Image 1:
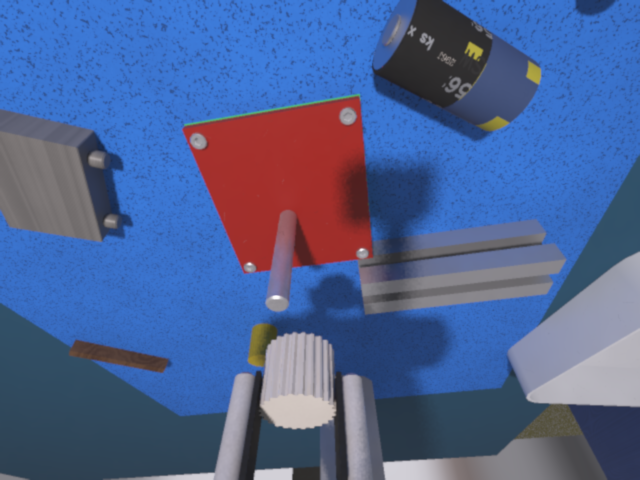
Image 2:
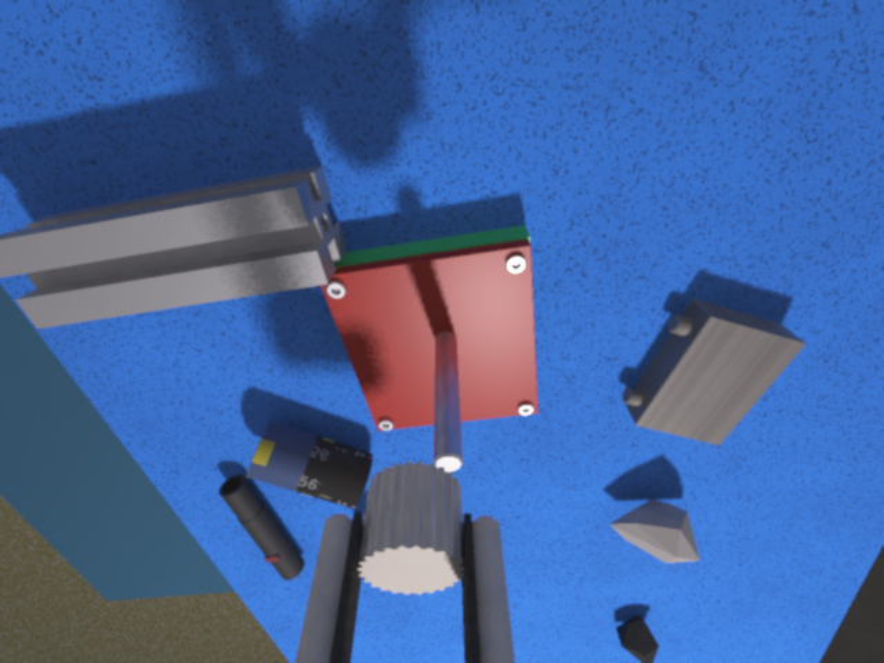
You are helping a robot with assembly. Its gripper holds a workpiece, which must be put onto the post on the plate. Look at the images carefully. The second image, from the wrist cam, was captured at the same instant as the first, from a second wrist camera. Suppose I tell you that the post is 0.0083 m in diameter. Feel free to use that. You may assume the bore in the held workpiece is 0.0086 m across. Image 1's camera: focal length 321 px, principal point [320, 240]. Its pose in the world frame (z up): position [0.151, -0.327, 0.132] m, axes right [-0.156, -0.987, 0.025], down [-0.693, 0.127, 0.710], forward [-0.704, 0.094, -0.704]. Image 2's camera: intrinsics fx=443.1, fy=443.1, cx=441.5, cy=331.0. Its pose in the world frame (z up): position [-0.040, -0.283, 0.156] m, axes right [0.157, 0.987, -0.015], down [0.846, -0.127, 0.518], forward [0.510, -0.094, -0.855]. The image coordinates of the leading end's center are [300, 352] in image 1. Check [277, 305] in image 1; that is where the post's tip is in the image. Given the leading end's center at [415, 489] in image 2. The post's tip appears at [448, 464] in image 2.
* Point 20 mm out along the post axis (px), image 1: [270, 355]
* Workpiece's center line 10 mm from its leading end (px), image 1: [298, 380]
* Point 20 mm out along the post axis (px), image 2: [449, 533]
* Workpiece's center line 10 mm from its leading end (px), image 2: [413, 528]
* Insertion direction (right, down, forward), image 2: [0.00, -0.62, 0.79]
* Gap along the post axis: 13.3 mm
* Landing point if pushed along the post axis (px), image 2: [417, 445]
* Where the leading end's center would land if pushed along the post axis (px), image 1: [301, 320]

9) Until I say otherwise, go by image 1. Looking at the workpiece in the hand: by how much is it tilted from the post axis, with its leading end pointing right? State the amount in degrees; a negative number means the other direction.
0.0

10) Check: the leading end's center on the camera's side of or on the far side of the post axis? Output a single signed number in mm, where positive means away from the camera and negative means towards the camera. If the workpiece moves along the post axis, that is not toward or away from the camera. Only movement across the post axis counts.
7.8

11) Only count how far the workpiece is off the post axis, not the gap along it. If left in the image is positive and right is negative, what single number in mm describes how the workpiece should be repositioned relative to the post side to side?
+9.5 mm

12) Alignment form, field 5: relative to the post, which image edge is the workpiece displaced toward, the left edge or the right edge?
Right edge

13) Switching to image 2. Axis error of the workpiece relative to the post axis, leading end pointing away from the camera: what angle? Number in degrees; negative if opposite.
0.0
